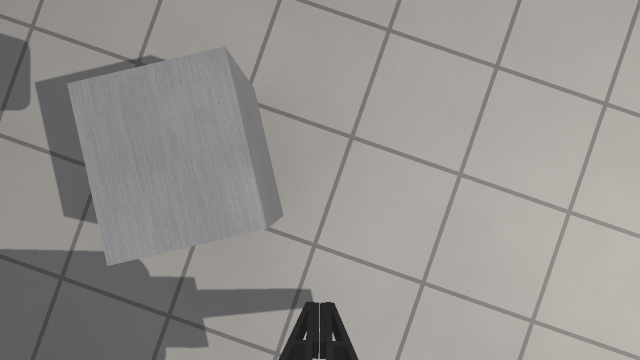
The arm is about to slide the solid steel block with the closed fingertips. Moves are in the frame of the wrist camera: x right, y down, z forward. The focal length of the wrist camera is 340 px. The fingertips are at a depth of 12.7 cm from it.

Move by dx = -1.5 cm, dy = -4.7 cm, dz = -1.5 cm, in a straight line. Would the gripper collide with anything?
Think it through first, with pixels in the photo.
Path of the gripper's tip: (319, 310) to (272, 183)
Height above the table: 0.9 cm to 2.5 cm
After 3.4 cm, a finger hits the solid steel block at (275, 221).
Answer: Yes
